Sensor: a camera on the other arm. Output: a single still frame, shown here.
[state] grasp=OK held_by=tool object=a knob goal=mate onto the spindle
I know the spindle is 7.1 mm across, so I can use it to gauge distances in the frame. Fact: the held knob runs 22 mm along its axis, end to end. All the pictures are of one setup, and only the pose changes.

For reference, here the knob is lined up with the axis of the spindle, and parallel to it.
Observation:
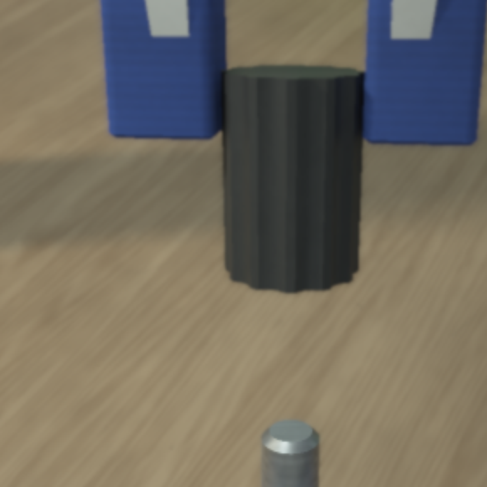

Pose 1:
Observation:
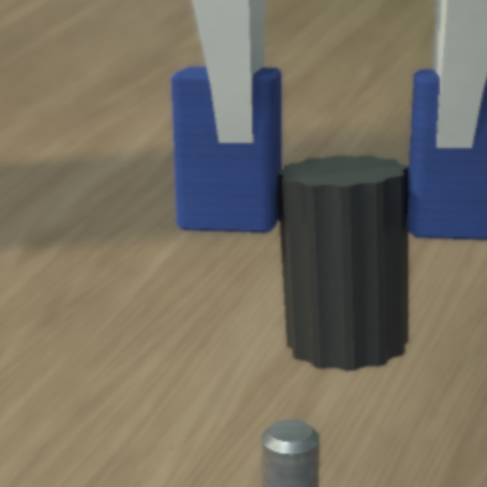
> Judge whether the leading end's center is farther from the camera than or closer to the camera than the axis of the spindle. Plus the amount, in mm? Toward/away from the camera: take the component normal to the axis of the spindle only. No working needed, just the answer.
6 mm farther
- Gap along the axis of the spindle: 9 mm

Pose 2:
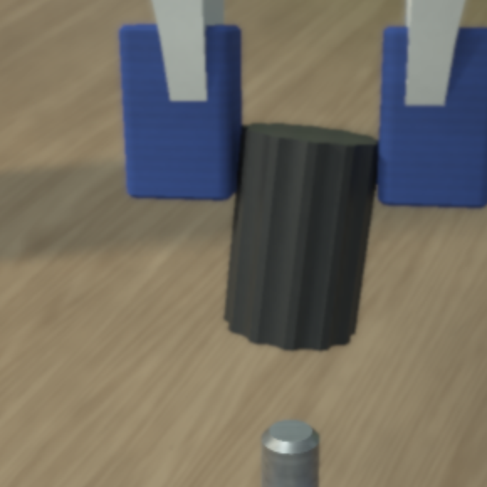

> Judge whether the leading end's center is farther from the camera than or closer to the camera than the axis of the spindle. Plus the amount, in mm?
1 mm closer
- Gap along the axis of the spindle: 14 mm

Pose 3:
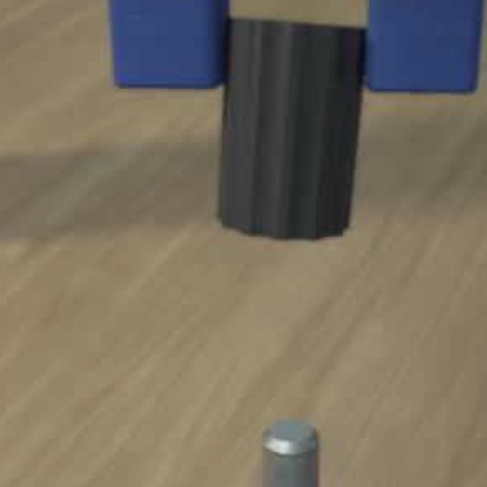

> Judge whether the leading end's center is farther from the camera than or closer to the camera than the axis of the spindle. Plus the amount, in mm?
2 mm farther
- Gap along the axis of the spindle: 25 mm

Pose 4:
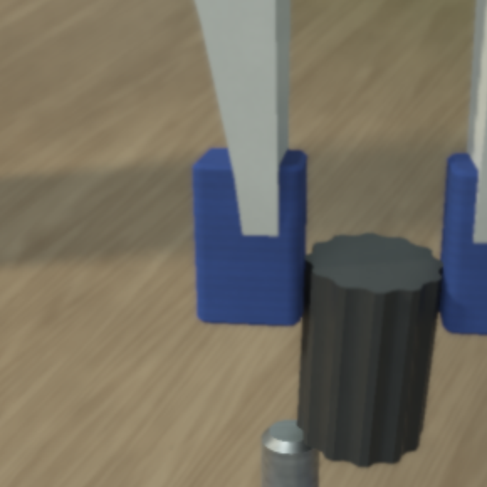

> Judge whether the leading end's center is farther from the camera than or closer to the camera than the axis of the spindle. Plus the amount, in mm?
0 mm
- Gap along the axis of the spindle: 1 mm

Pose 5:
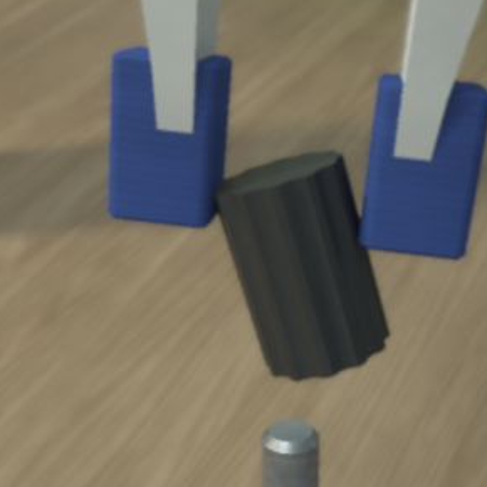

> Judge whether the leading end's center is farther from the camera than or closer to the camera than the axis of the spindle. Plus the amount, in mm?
1 mm farther
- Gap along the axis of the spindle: 10 mm

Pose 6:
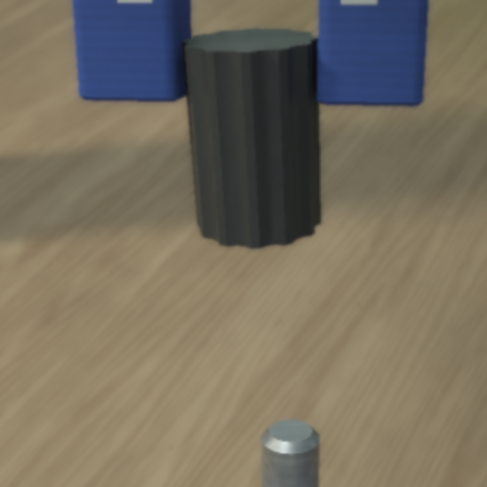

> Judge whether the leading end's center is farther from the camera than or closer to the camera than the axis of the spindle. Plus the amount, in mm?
8 mm farther
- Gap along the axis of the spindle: 23 mm

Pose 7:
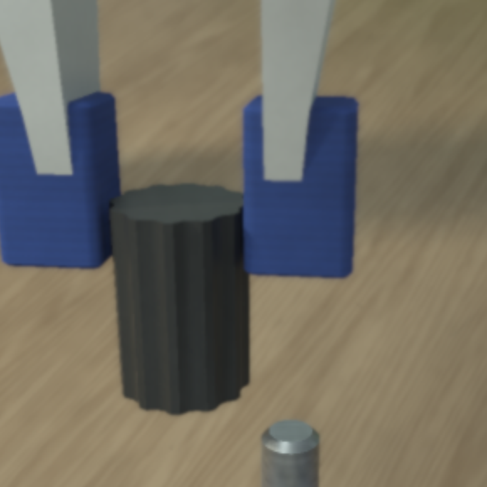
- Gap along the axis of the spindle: 7 mm
